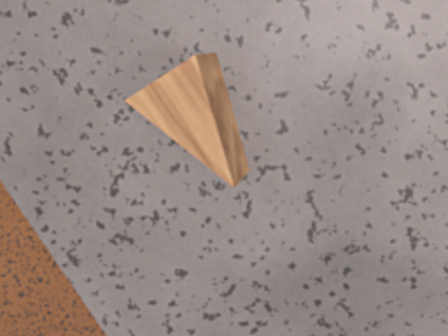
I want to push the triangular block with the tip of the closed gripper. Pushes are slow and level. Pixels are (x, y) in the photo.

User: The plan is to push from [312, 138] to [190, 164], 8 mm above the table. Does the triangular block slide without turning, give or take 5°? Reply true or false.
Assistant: false
